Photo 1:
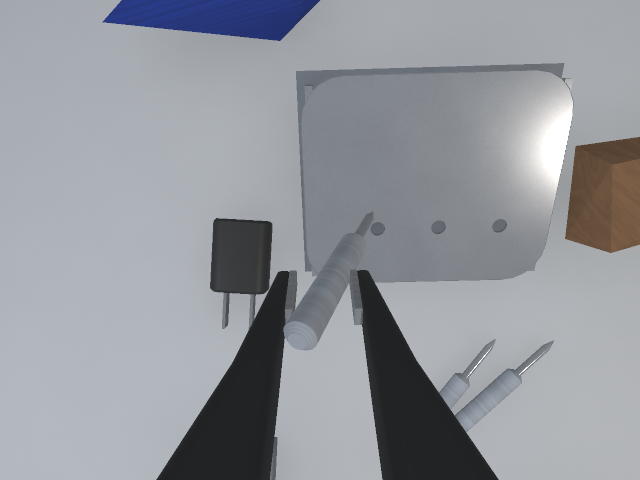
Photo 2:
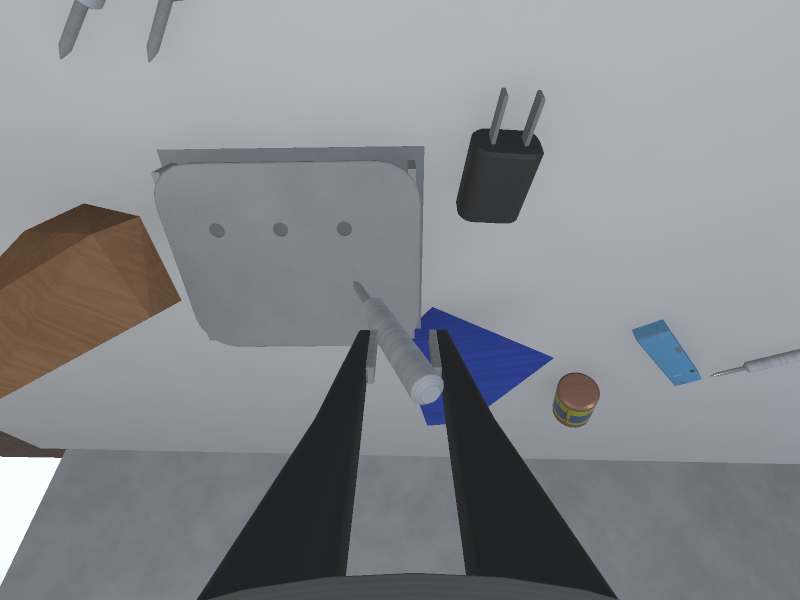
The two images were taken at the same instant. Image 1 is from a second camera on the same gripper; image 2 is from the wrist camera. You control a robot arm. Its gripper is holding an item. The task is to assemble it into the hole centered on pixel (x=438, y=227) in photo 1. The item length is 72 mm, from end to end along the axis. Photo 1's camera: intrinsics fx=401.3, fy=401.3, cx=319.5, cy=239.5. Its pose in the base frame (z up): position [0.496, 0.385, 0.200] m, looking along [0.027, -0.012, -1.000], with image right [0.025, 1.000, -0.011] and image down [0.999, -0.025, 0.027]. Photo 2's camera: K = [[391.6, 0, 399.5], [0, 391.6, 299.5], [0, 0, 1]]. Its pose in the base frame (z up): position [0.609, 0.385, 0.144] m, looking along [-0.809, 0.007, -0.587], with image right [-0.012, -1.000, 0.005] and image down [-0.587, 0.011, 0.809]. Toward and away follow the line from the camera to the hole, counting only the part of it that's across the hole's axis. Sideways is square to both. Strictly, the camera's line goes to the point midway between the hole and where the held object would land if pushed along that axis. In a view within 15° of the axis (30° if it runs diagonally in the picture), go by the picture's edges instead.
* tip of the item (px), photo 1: [372, 212]
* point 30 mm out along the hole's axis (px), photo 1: [460, 257]
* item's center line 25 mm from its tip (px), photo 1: [354, 243]
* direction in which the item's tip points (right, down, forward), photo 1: [0.35, -0.47, 0.81]
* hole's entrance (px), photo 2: [280, 229]
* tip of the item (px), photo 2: [354, 281]
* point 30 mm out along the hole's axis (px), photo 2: [258, 263]
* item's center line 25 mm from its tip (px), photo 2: [372, 308]
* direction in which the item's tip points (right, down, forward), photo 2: [-0.35, -0.41, 0.84]
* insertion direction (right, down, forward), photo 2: [0.00, -0.54, 0.84]
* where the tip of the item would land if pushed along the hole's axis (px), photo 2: [358, 259]
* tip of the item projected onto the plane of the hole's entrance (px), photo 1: [367, 197]
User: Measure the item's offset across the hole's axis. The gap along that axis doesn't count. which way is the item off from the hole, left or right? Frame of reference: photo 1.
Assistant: left
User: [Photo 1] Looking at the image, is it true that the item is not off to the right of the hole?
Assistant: Yes
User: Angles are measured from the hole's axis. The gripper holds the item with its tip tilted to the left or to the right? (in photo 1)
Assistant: The tip is tilted to the right.
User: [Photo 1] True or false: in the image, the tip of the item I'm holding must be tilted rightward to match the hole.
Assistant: False
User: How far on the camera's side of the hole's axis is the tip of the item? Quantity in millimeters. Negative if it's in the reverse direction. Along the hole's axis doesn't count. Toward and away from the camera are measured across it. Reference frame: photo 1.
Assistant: 28.1
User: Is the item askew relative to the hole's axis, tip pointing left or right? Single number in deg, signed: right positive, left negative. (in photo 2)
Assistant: -15
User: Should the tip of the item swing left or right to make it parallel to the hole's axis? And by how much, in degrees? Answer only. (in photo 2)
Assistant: 15 degrees right
